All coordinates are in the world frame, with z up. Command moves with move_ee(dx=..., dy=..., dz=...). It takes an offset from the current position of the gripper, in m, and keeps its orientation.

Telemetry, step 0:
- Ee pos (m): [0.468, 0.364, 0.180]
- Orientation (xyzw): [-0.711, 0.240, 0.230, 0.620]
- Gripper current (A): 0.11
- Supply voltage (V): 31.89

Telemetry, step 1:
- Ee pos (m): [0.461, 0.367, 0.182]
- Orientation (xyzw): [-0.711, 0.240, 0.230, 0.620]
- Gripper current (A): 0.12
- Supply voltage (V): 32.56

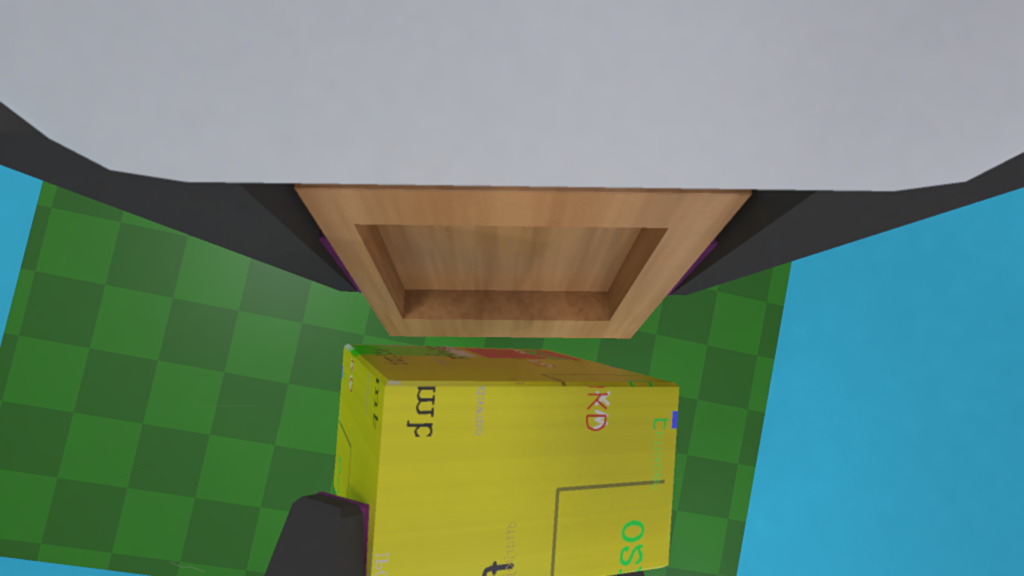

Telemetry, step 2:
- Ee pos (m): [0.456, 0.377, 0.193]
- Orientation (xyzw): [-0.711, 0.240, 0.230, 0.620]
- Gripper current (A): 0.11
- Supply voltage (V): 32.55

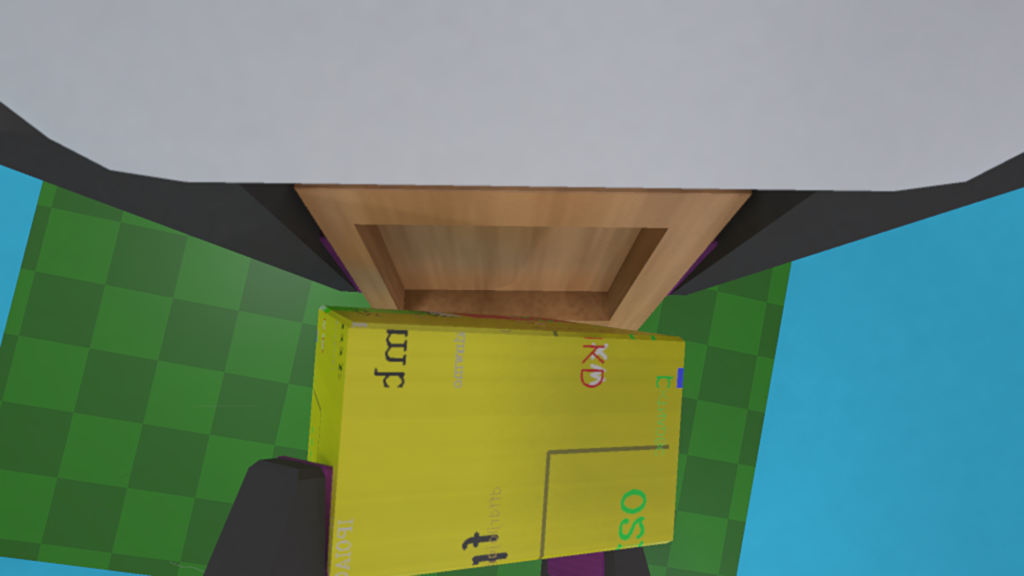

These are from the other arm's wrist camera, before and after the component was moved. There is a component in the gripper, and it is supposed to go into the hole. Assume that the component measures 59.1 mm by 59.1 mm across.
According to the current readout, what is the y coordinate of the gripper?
0.377

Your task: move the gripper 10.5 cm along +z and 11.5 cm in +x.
move_ee(dx=0.115, dy=0.000, dz=0.105)

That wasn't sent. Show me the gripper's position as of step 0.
[0.468, 0.364, 0.180]
